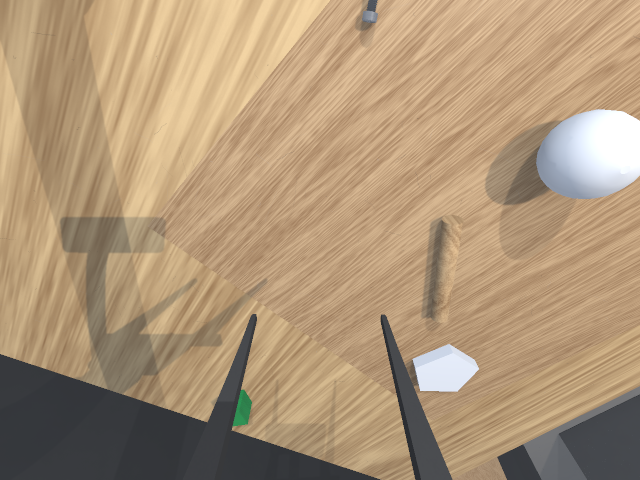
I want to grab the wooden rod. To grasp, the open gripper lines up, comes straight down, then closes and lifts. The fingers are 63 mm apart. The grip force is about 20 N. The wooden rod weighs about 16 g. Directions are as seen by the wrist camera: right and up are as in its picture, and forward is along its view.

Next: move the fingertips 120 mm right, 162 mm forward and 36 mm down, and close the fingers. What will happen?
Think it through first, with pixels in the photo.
Open fingertips: (405, 311) and (465, 312)
Their height above the table: 8 mm
Way in: clear.
The fingers overlap it by 9 mm from their tips.
Width at the pads: 17 mm
Once gripped, the pads press on it head-on.
Weight: about 16 g
Center of mass: (445, 273), 51 mm horizontally from the middle of where it's gripped
The pads can hold that.
Answer: It's held firmly, and lifts cleanly.

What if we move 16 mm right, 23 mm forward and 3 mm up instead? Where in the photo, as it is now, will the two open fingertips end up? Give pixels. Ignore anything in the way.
(292, 301) and (400, 302)

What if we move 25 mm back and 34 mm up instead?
(244, 250) and (392, 251)

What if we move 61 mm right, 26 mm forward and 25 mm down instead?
(369, 347) and (475, 347)

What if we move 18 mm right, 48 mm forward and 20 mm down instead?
(298, 329) and (393, 329)

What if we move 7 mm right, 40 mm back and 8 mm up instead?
(253, 322) and (420, 322)

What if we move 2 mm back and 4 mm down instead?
(256, 324) and (381, 325)

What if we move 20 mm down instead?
(256, 355) and (380, 355)

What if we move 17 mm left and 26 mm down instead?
(222, 368) and (346, 368)
